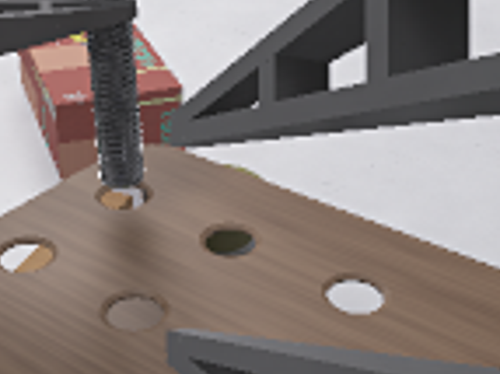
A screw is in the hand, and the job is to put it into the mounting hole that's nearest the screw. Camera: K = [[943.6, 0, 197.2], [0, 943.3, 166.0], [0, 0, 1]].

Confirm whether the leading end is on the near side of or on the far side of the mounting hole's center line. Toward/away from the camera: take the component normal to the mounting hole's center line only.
Near side
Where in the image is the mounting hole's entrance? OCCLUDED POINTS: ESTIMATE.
[124, 194]
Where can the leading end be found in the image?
[122, 178]
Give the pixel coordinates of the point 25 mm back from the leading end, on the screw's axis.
[117, 116]
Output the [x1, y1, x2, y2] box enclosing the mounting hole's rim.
[100, 182, 148, 206]
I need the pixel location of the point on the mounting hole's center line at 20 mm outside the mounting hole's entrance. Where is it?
[121, 146]
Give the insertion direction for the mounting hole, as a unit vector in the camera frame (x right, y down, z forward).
[0.01, 0.87, 0.49]
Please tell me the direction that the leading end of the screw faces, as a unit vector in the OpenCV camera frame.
[0.03, 0.85, 0.53]
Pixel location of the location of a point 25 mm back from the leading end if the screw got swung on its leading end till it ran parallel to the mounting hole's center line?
[119, 114]
